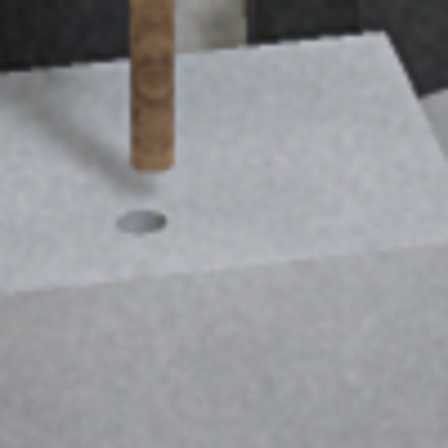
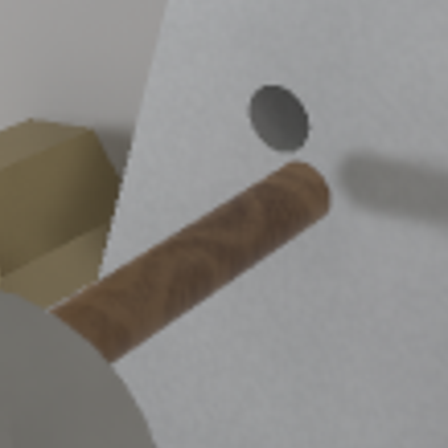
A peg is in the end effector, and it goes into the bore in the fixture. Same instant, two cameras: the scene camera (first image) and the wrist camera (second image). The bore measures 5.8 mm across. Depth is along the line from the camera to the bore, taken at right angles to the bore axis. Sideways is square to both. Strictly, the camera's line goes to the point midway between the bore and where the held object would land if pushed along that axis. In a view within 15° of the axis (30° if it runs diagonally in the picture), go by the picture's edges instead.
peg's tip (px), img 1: (152, 163)
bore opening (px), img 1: (141, 222)
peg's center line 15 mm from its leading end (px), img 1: (153, 36)
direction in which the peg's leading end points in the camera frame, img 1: [-0.03, 0.80, 0.60]
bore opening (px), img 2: (278, 118)
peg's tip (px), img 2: (304, 190)
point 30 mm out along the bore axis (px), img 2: (68, 225)
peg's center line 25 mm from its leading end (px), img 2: (121, 310)
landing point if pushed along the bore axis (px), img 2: (328, 176)
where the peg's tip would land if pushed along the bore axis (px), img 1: (154, 198)
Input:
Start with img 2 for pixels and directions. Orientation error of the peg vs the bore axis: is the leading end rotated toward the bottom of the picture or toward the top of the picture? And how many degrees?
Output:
up, 1 degree
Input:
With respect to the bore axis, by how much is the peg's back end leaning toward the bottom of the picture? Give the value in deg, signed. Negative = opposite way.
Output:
1
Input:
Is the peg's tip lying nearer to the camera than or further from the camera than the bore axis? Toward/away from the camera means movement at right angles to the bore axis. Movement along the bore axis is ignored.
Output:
nearer
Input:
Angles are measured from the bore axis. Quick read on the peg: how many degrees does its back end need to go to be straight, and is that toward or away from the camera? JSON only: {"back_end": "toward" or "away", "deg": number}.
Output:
{"back_end": "toward", "deg": 3}
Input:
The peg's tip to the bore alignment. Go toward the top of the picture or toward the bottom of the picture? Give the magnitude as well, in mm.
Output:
up, 5.8 mm
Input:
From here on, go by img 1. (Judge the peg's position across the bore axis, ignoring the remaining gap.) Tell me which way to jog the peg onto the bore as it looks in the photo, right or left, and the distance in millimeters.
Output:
Left, 1.6 millimeters
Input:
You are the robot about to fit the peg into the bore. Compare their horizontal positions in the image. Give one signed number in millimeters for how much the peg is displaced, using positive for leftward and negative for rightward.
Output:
-1.6 mm
